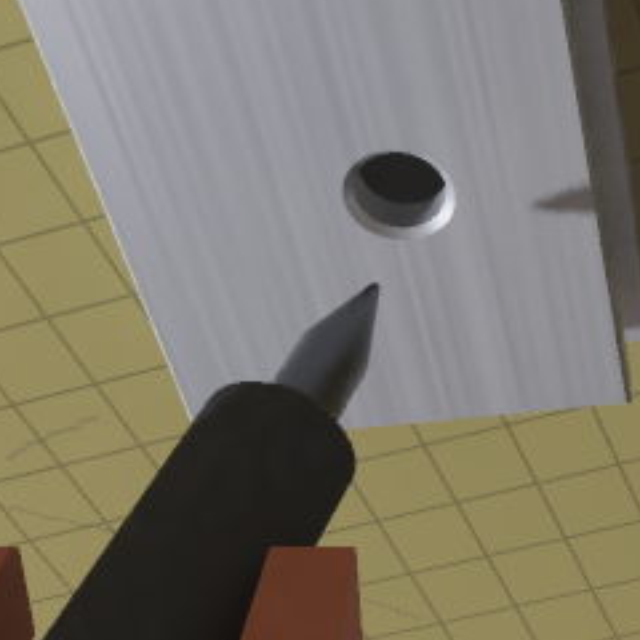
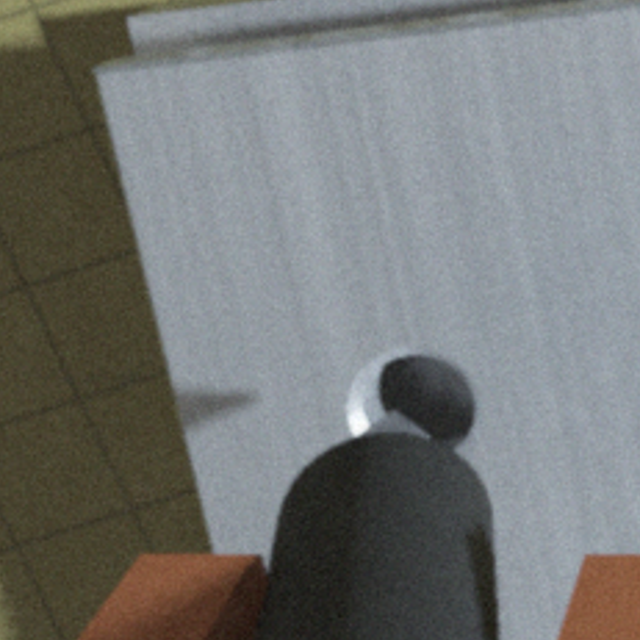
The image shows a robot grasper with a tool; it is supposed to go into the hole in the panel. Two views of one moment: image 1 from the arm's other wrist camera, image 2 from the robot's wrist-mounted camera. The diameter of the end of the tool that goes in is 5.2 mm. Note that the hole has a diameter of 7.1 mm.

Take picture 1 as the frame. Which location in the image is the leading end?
(375, 286)

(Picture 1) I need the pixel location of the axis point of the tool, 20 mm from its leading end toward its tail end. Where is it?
(255, 481)

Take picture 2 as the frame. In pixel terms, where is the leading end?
(393, 417)

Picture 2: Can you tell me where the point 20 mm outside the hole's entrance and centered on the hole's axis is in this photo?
(308, 544)

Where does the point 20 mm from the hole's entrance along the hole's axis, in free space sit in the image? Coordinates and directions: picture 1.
(366, 375)

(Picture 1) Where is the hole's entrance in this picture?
(398, 195)

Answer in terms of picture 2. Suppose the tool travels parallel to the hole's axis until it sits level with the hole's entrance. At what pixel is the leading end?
(430, 373)

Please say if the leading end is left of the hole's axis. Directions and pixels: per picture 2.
No

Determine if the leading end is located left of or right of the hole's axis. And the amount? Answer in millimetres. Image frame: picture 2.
1.1 mm right

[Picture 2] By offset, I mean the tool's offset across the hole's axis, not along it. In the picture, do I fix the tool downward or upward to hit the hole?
Fix it downward in the picture.

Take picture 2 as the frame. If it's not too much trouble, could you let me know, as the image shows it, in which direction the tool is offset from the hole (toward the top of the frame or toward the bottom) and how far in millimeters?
Toward the top of the frame, 2.5 mm

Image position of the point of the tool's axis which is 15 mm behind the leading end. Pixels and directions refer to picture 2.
(387, 516)

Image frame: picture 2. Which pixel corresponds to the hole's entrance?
(416, 411)

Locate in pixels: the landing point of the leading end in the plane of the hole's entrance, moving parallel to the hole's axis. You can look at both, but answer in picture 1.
(387, 222)

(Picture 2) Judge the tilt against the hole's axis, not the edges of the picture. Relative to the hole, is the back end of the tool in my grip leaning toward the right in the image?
Yes

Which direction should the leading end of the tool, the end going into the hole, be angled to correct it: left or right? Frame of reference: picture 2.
right
